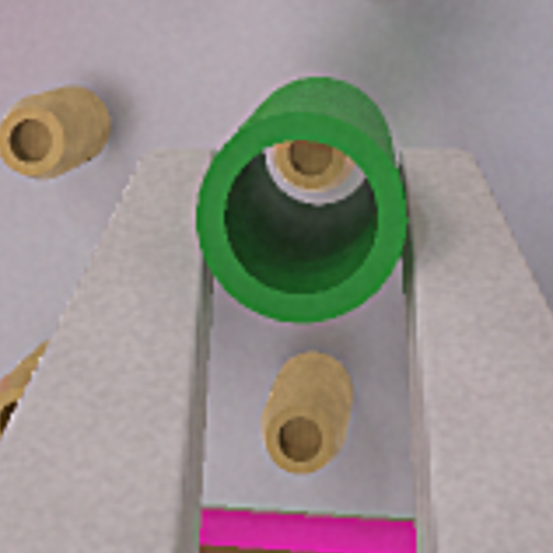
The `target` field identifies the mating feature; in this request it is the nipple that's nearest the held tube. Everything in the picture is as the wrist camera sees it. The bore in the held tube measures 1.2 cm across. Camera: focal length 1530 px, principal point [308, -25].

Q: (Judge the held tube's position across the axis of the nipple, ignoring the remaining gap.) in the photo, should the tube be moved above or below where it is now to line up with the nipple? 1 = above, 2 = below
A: 2
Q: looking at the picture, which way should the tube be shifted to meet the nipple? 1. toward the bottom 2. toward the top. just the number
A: 1
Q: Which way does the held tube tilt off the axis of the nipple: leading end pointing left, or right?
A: left
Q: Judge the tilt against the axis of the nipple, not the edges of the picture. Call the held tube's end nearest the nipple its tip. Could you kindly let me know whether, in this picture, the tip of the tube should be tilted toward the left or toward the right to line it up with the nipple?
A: The tip should be tilted toward the right.
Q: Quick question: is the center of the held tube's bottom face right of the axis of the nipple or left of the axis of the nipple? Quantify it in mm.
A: 2.9 mm right
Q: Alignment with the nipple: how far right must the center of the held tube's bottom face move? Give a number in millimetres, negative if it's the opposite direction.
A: -2.9
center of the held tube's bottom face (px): [318, 150]
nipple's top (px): [310, 153]
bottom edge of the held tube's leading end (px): [318, 224]
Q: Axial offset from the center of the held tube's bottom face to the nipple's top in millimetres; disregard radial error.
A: Unclear from nearly end-on: probably 11 to 32 mm. A side view would help.
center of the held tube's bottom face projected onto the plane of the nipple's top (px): [333, 128]
